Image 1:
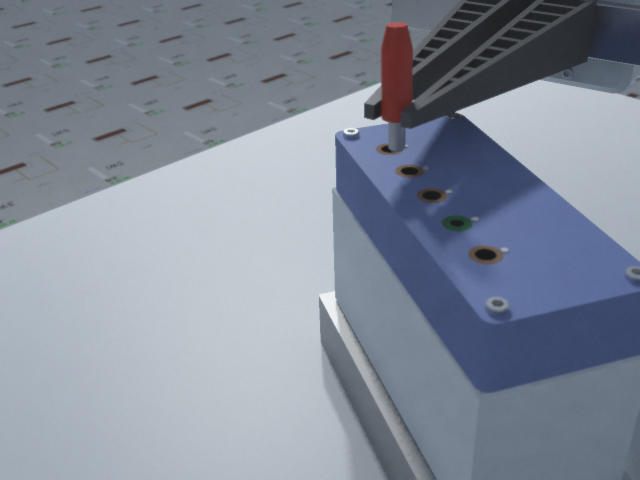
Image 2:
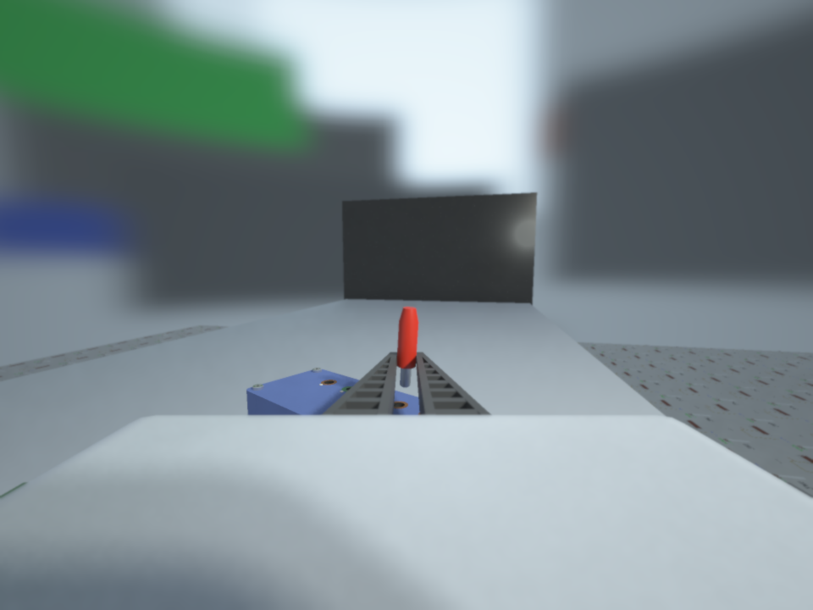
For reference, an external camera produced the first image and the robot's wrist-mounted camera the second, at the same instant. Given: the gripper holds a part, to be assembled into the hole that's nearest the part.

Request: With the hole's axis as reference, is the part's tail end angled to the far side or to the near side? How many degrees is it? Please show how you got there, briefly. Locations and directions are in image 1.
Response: If it were straight, the part would be seen about 64° from end-on
It's seen about 69° from end-on
Its tail end leans 69 - 64 = 5° to the far side, so its tip points to the near side
So: Far side, 5°

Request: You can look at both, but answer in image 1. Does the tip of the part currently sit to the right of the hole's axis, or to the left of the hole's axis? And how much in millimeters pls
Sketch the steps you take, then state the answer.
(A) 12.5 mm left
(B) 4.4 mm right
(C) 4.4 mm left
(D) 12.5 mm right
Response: Tip at x=396, y=149, hole at x=409, y=171
Gap along the axis ≈ 8.6 mm
Pushed straight in, it lands at x=396, y=172
Its miss has a component of 13.1 px left
Scale that way ≈ 3.0 px/mm
Offset = 13.1 / 3.0 = 4.4 mm
So: C

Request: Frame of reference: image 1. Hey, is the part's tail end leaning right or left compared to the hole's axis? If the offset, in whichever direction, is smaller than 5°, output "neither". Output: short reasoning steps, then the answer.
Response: Tip at x=396, y=149
30 mm back along its center line: x=396, y=59
If it were straight, that would be at x=399, y=61
The difference has a component of 2.3 px left
At about 3.24 px/mm, that's 2.3 / 3.24 = 0.7 mm
Its tail end leans asin(0.7 / 30) = 1° that way, so its tip points right
So: neither

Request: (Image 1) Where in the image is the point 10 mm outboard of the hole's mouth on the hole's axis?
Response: x=410, y=144

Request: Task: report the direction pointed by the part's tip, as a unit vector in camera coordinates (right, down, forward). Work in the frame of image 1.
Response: [0.05, 0.88, 0.47]

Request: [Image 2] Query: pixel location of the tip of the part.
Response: x=404, y=386

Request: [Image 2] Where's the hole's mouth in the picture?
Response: x=398, y=404

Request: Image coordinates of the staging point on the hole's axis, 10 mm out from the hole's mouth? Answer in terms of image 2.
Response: x=398, y=385

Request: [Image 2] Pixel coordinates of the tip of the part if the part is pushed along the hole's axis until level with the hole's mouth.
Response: x=405, y=402
